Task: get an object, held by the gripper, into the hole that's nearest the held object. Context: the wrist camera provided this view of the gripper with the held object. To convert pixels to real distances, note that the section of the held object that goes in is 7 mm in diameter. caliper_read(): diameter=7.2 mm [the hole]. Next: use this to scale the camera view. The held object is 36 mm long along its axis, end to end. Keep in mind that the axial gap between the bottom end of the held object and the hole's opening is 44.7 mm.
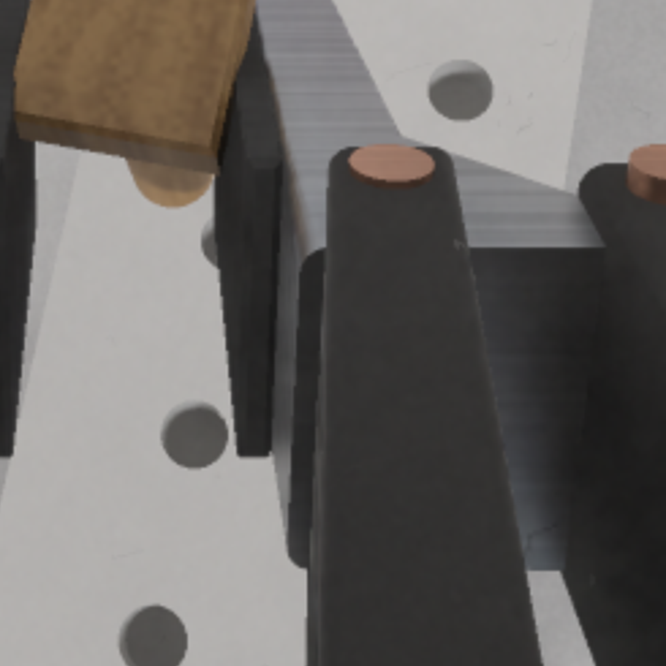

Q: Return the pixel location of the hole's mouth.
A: (233, 240)
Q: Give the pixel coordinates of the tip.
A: (174, 169)
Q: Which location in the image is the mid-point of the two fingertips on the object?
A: (125, 100)
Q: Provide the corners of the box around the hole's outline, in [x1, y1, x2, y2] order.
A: [200, 208, 266, 272]
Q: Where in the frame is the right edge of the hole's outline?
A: (266, 239)
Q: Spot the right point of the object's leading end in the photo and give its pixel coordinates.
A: (206, 168)
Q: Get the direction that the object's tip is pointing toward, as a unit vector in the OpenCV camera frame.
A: [0.10, 0.29, 0.95]
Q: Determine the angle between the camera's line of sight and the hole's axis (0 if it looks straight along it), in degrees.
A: 12
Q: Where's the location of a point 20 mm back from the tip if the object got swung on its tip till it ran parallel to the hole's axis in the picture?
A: (153, 101)
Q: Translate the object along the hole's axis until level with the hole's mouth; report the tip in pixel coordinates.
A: (205, 270)
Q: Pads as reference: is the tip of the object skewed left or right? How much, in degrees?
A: 6 degrees right
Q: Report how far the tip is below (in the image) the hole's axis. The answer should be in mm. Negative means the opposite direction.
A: 3.3
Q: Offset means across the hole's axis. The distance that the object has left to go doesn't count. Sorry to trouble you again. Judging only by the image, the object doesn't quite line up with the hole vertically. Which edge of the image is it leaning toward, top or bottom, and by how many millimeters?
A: Bottom, 3.3 mm
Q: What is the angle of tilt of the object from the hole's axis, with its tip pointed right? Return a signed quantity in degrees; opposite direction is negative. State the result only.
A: 0
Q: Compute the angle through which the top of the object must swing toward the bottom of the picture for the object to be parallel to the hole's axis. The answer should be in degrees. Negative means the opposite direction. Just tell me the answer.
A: 0
